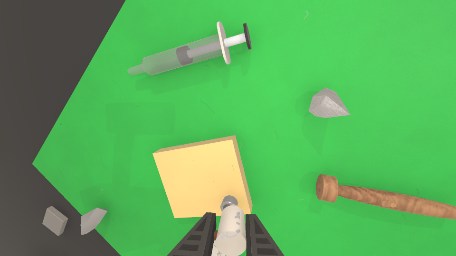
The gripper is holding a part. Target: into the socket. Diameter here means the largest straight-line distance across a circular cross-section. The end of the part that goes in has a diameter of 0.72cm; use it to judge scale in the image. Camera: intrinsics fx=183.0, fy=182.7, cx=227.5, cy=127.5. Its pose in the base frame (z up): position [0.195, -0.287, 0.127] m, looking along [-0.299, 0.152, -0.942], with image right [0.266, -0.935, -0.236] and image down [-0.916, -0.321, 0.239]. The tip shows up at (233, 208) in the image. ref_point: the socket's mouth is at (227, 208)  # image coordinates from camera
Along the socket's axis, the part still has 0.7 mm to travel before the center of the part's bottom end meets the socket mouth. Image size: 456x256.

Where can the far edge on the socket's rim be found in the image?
(226, 213)
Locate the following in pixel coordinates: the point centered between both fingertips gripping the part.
(230, 220)
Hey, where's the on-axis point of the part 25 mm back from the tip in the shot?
(231, 238)
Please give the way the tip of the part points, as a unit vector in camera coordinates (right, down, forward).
[0.07, -0.25, 0.97]
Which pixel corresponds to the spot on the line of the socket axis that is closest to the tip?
(227, 209)
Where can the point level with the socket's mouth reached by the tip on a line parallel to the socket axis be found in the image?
(233, 207)
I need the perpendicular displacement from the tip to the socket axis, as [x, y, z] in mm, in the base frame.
[-2.6, 3.4, 0.0]
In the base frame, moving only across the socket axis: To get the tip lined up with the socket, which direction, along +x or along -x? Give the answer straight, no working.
-x
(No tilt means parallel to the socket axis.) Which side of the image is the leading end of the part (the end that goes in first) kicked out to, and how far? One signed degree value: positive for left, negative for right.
9.1°
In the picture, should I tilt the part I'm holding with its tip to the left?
No
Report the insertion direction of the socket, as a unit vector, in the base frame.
[0.00, 0.00, -1.00]
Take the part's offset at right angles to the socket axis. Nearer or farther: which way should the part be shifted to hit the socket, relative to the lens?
Farther
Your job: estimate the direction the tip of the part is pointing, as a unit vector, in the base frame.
[-0.04, 0.16, -0.99]
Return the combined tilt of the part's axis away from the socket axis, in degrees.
9.5°
